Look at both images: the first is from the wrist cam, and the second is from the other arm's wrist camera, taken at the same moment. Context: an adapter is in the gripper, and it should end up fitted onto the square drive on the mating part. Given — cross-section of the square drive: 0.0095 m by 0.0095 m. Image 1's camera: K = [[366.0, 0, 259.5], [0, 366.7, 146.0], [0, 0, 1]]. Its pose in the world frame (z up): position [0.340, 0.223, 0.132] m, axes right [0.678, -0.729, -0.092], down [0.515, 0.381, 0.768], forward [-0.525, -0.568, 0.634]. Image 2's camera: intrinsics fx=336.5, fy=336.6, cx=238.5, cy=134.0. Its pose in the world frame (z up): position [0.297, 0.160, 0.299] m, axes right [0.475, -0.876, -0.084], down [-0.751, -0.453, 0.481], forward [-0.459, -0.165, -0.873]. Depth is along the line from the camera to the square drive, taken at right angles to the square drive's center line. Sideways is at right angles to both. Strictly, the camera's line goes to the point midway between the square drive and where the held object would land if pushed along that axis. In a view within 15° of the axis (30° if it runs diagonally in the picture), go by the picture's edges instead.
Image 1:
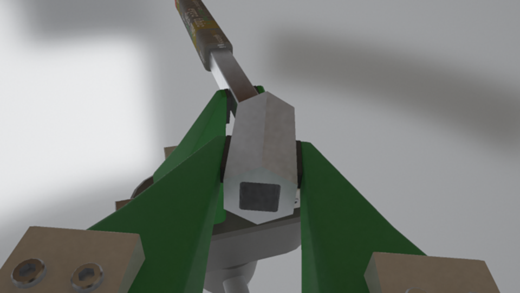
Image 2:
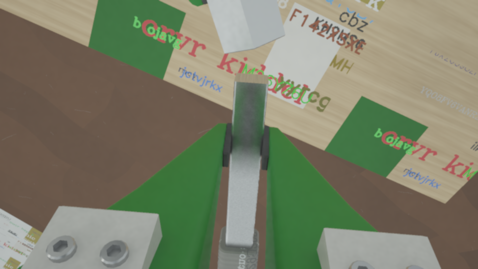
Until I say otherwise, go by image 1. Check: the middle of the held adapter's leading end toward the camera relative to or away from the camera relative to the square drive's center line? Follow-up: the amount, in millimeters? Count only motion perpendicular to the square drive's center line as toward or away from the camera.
toward, 6 mm
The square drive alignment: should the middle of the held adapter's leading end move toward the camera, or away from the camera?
away
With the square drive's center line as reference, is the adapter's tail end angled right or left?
left
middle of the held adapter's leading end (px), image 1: (265, 118)
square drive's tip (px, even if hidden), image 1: (255, 122)
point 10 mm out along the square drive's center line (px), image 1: (264, 138)
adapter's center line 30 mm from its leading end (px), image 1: (260, 183)
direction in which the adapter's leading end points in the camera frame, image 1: [0.05, -0.62, 0.78]
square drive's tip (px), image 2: (251, 78)
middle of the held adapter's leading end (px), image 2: (254, 41)
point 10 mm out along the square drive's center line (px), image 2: (254, 42)
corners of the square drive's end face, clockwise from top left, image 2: (236, 72), (267, 75), (268, 84), (234, 81)
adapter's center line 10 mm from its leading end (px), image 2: (244, 6)
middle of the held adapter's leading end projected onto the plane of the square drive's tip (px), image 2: (252, 72)
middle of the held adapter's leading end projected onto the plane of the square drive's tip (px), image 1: (256, 104)
